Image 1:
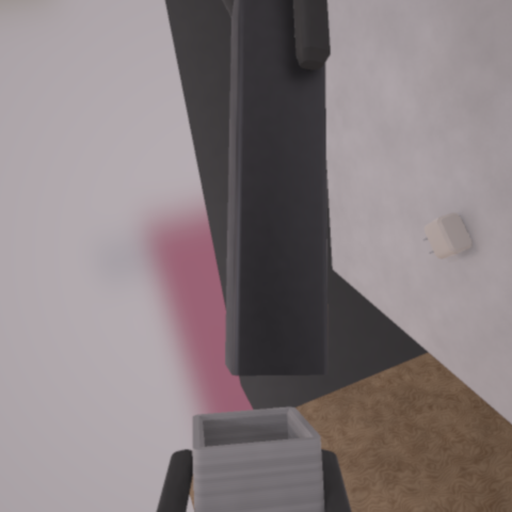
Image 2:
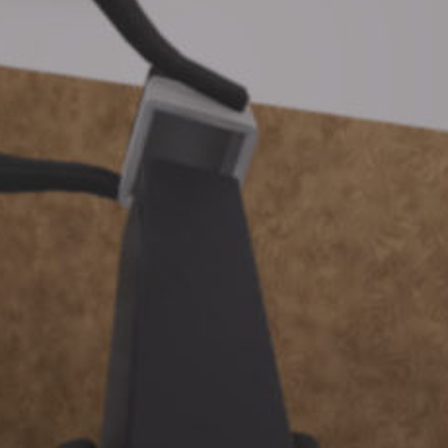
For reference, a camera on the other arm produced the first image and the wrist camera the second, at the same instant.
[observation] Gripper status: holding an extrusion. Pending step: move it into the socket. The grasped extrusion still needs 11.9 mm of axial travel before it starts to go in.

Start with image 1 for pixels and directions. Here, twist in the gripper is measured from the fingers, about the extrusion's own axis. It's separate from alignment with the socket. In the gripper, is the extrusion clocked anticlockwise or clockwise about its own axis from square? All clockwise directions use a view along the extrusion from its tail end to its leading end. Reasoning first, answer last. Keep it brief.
Across its leading end, its midline runs from (227, 368) to (316, 368)
Square in the fingers, that would run from (231, 370) to (311, 366)
So it's rolled about 17° clockwise
Answer: Clockwise

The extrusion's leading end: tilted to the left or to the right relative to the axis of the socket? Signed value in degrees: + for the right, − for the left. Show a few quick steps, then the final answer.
Leading end at (272, 368)
50 mm back along its center line: (274, 151)
If it were straight, that would be at (262, 149)
The difference has a component of 11.9 px to the right
At about 4.28 px/mm, that's 11.9 / 4.28 = 2.8 mm
Its tail end leans asin(2.8 / 50) = 3° that way, so its leading end points to the left
Answer: -3

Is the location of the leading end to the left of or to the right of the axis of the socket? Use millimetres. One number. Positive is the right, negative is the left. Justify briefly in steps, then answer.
Leading end at (272, 368), socket at (250, 425)
Gap along the axis ≈ 11.9 mm
Pushed straight in, it lands at (275, 423)
Its miss has a component of 24.9 px to the right
Scale that way ≈ 4.56 px/mm
Offset = 24.9 / 4.56 = 5.5 mm
Answer: 5.5

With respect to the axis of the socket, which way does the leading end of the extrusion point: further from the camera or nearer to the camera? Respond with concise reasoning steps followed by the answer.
If it were straight, the extrusion would be seen about 80° from end-on
It's seen about 82° from end-on
Its tail end leans 82 - 80 = 2° further from the camera, so its leading end points nearer to the camera
Answer: Nearer
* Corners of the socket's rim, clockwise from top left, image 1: (202, 416), (286, 409), (307, 435), (204, 445)
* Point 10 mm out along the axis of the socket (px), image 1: (248, 378)
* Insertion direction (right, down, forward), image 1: [0.04, 1.00, -0.09]
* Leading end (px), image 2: (180, 210)
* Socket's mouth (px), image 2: (187, 166)
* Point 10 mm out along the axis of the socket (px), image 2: (188, 183)
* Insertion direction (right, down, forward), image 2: [-0.02, -0.23, 0.97]
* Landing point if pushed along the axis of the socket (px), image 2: (179, 189)

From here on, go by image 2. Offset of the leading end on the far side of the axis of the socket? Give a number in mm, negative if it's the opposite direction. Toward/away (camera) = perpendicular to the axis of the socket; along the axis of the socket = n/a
5.2

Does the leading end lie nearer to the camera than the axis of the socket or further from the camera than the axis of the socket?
Further

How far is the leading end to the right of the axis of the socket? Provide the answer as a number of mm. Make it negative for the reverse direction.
-1.9

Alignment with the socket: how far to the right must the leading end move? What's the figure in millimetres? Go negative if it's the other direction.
1.9
